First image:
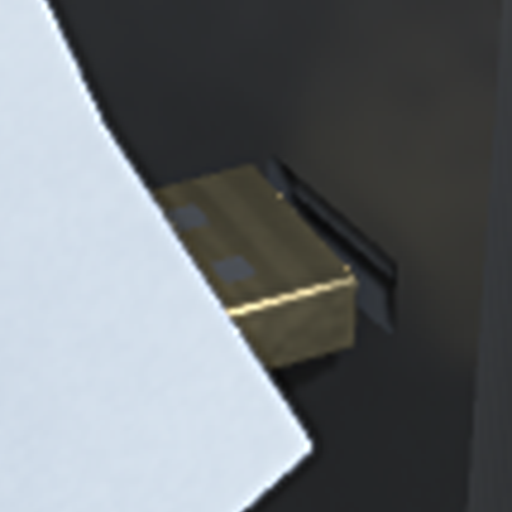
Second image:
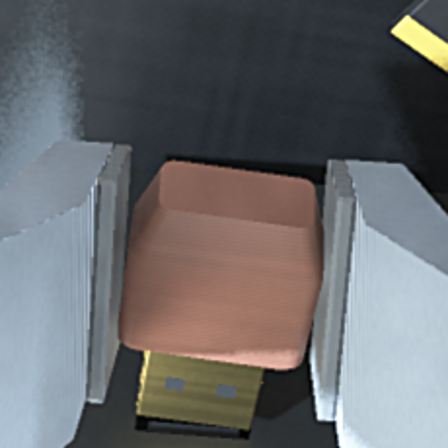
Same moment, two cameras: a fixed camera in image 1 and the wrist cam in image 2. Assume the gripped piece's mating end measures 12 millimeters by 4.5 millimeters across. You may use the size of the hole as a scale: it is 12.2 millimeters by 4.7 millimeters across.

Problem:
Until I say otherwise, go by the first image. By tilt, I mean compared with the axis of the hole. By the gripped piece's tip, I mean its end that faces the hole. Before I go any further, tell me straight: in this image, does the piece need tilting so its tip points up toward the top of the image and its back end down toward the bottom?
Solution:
Yes
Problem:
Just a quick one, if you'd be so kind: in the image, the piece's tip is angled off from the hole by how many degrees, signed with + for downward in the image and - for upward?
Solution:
+3°
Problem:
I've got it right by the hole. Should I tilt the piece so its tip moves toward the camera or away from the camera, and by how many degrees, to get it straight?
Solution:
Tip away from the camera, 4°
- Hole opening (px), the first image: [330, 242]
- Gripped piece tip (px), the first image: [303, 253]
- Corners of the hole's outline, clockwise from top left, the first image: [269, 151], [397, 262], [393, 337], [266, 224]
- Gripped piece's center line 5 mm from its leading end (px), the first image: [220, 275]
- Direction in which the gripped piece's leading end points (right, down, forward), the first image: [0.90, -0.22, 0.37]
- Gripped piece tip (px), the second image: [194, 407]
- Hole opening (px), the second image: [193, 418]
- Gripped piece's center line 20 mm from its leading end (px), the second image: [221, 272]
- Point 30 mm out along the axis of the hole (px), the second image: [207, 207]
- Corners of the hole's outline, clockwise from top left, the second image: [138, 397], [252, 406], [250, 440], [134, 431]
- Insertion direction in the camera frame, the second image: [-0.02, 0.72, 0.69]
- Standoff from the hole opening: 1.7 mm
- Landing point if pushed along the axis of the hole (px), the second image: [193, 417]
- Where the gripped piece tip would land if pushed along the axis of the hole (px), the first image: [330, 244]
